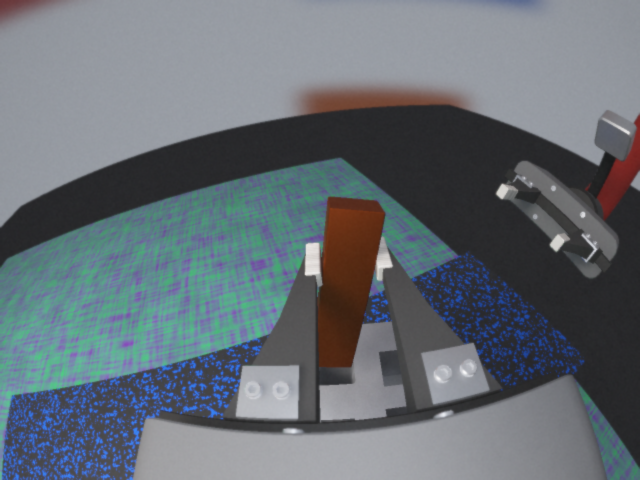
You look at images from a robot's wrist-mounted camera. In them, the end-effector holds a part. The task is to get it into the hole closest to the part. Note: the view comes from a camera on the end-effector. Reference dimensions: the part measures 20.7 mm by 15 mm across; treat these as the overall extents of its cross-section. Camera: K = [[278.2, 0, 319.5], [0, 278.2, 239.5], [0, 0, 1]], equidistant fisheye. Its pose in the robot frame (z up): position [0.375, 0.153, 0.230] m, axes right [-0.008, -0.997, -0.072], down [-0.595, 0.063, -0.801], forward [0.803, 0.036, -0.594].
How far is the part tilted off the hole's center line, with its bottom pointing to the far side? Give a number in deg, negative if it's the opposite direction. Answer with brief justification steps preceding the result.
Bottom at (331, 357)
50 mm back along its center line: (344, 282)
If it were straight, that would be at (326, 297)
The difference has a component of 15.4 px to the far side
At about 1.73 px/mm, that's 15.4 / 1.73 = 8.9 mm
Its tail end leans asin(8.9 / 50) = 10° that way, so its bottom points to the near side
=> -10
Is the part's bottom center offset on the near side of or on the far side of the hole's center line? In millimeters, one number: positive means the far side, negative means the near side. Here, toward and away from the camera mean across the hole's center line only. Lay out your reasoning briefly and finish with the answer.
Bottom at (331, 357), hole at (335, 372)
Gap along the axis ≈ 27.8 mm
Pushed straight in, it lands at (333, 378)
Its miss has a component of 5.6 px to the near side
Scale that way ≈ 1.39 px/mm
Offset = 5.6 / 1.39 = 4.0 mm
=> -4.0
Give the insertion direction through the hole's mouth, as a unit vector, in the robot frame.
[0.00, 0.00, -1.00]
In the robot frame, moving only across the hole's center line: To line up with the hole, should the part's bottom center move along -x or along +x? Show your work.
Move right ≈ 1.8 mm, along [0.03, -1.00, 0.00]
Move to the far side ≈ 4.0 mm, along [1.00, 0.03, 0.00]
x: 1.8 × 0.03 + 4.0 × 1.0 = 4.1 mm
=> +x
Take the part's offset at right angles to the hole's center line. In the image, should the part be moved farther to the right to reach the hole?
Yes
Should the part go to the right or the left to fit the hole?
It should go to the right.
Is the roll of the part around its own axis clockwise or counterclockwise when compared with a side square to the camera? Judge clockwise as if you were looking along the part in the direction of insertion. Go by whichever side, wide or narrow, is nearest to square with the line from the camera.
counterclockwise
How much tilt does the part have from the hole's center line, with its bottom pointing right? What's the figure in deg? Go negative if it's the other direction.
-9
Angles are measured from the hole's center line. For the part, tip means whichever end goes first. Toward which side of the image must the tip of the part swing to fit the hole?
Right
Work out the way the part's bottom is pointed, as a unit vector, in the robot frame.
[-0.18, 0.15, -0.97]
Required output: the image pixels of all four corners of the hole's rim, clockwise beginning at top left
(317, 361), (353, 359), (355, 383), (317, 385)
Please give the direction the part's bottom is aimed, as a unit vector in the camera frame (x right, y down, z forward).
[-0.08, 0.90, 0.44]
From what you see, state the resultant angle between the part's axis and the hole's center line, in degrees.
14
